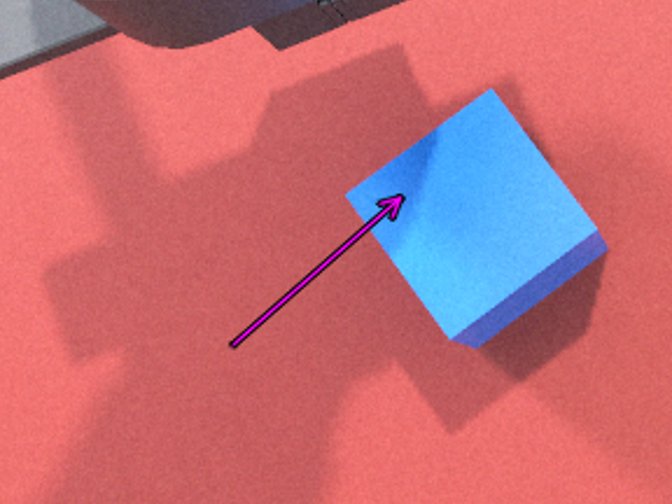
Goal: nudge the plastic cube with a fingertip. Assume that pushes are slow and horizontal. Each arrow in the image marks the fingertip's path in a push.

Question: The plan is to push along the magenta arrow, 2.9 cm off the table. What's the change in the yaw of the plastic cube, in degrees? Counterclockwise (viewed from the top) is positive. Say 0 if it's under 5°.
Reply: -30
